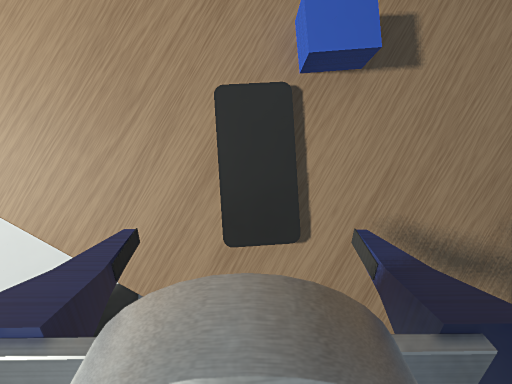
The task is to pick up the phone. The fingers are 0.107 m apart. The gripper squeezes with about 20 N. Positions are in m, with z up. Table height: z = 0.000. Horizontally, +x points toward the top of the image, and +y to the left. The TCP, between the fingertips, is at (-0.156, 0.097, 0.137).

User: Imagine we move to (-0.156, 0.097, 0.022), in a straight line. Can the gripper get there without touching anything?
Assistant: Yes
